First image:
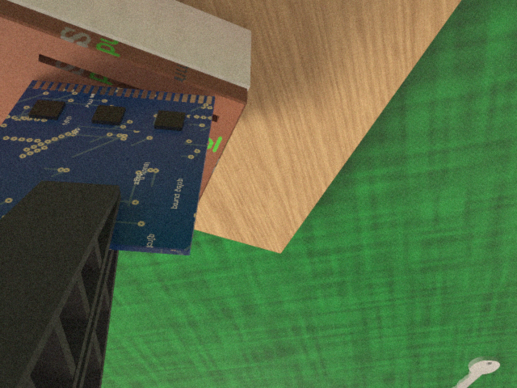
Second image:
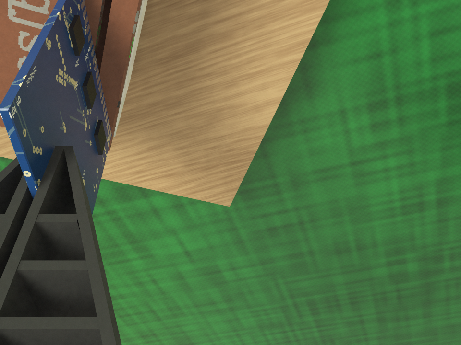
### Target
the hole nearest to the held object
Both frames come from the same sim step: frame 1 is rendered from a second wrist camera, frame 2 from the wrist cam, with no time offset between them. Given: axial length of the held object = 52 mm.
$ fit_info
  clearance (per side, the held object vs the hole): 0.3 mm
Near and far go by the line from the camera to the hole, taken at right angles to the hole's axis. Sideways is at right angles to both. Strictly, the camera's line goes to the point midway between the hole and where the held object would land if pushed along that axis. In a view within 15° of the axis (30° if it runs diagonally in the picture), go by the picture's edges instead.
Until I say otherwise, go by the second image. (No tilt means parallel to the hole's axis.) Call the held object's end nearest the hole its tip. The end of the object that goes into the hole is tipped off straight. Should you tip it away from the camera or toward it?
toward

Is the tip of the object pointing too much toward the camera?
No

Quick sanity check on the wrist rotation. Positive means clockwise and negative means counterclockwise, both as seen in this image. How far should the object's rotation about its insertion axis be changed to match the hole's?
18°

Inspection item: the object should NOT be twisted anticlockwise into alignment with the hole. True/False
True

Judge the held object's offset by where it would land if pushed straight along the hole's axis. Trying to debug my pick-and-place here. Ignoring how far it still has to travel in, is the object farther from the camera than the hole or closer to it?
Closer

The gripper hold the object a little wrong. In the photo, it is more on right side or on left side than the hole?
Left side
